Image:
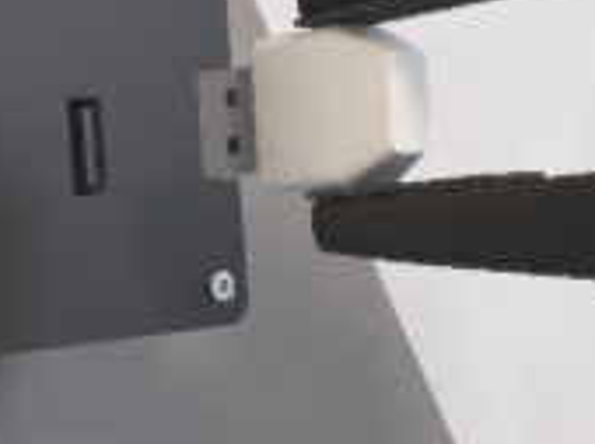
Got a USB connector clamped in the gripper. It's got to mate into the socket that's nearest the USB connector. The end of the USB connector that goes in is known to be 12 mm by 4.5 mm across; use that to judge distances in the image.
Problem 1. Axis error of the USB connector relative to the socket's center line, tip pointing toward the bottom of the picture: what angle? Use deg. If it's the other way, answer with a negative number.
-1
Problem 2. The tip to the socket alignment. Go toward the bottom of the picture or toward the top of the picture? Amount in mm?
0 mm
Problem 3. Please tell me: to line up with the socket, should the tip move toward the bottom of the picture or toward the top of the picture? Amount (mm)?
0 mm
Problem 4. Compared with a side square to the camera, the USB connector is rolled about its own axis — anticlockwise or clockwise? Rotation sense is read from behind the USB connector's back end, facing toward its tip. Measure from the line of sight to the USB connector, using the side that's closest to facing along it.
Clockwise
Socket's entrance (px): [87, 145]
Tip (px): [213, 126]
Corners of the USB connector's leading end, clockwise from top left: [195, 73], [225, 75], [231, 178], [201, 179]
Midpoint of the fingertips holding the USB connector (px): [324, 110]
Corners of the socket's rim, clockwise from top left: [66, 95], [100, 96], [107, 195], [74, 196]
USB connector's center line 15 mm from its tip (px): [305, 114]
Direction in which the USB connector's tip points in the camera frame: [-0.73, 0.04, 0.68]
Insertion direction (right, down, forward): [-0.73, 0.06, 0.68]
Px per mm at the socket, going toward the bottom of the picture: 7.9
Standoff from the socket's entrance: 24 mm
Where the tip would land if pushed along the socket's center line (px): [88, 146]
